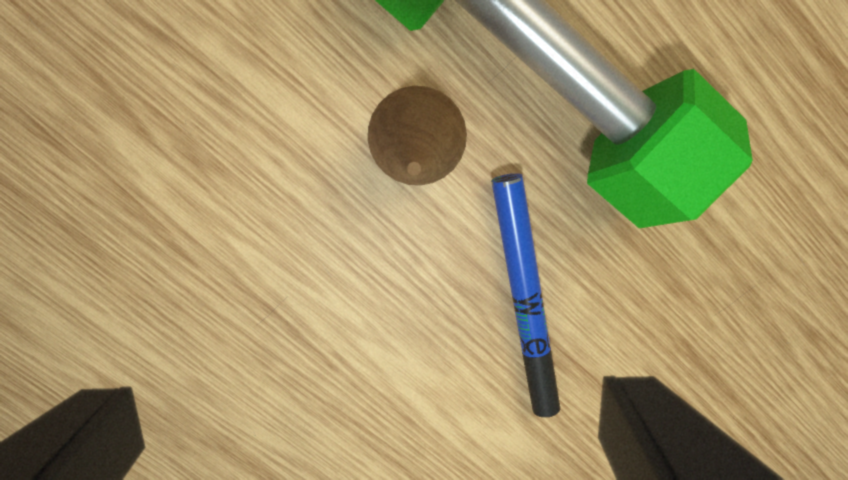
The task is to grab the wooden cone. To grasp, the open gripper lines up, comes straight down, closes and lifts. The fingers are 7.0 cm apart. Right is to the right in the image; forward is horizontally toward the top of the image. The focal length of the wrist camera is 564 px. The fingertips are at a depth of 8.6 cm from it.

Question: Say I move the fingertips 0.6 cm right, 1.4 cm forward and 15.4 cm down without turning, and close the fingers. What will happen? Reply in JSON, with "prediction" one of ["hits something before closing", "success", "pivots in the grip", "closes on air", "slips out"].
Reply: {"prediction": "success"}

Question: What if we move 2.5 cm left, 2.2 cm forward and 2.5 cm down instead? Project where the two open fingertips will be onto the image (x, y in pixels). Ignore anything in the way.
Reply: (48, 231) and (433, 221)

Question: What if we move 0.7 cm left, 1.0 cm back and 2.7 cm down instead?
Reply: (178, 375) and (520, 368)

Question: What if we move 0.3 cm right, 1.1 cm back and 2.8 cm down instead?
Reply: (227, 378) and (566, 370)

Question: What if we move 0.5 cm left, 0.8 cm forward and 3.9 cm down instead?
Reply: (197, 271) and (524, 263)

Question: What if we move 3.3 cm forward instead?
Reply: (99, 204) and (624, 191)
